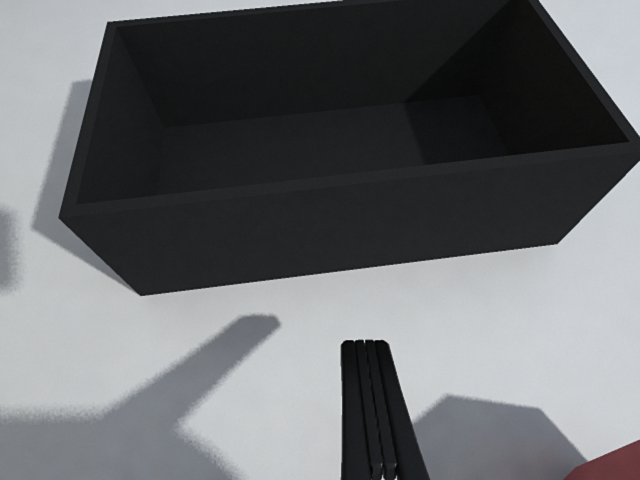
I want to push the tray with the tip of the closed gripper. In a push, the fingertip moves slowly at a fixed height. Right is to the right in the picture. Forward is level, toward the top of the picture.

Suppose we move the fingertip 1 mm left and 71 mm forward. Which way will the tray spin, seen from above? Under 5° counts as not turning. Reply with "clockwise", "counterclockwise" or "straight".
straight
